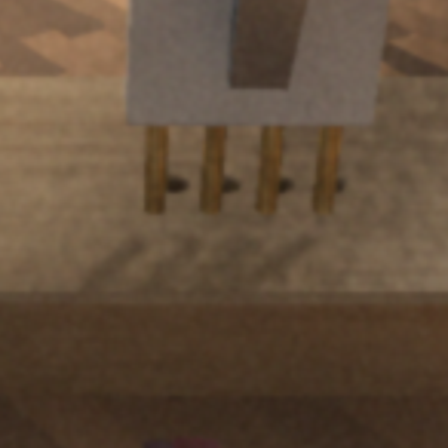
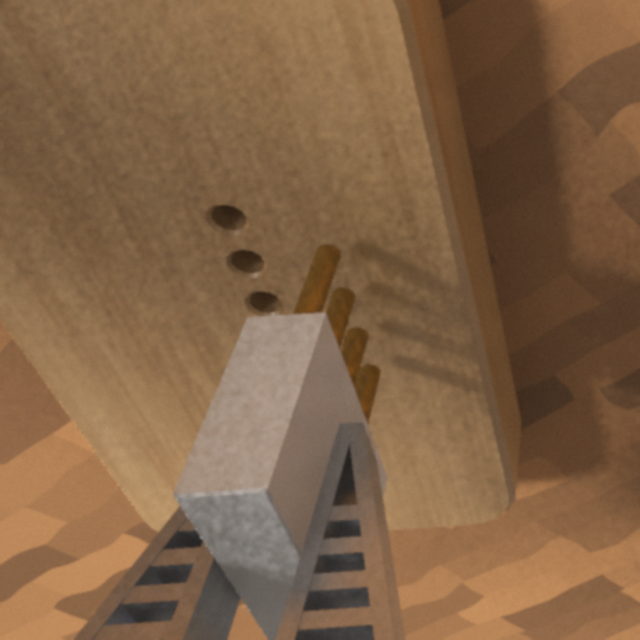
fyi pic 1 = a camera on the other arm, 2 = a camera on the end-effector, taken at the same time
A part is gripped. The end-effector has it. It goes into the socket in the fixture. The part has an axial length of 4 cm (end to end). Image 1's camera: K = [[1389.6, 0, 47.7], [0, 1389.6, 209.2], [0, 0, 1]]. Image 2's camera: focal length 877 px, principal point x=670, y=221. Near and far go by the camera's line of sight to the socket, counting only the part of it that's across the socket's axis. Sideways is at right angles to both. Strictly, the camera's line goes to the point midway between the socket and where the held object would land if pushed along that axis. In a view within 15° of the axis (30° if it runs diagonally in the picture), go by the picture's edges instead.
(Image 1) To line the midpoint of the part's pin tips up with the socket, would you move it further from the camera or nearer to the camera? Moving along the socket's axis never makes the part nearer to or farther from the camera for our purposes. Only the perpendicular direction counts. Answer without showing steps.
Further
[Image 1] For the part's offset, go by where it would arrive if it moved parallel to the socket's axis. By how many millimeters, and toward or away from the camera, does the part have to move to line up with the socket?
14 mm away from the camera.
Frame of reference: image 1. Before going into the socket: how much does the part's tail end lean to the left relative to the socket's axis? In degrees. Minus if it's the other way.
0
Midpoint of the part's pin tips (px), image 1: x=238, y=209
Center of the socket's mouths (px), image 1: x=251, y=184
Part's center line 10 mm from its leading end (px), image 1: x=242, y=147
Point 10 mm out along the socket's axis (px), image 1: x=256, y=126
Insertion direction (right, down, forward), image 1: [0.01, 0.85, 0.52]
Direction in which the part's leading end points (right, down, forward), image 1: [0.01, 0.85, 0.52]
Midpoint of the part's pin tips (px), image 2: x=350, y=315
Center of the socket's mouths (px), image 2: x=255, y=284
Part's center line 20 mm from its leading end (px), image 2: x=316, y=429
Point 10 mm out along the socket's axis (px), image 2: x=233, y=335
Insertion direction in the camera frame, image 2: [-0.07, -0.63, 0.77]
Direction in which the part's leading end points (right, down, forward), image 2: [-0.07, -0.63, 0.77]
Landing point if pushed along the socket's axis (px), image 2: x=356, y=297
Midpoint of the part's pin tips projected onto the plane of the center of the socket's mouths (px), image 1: x=236, y=230
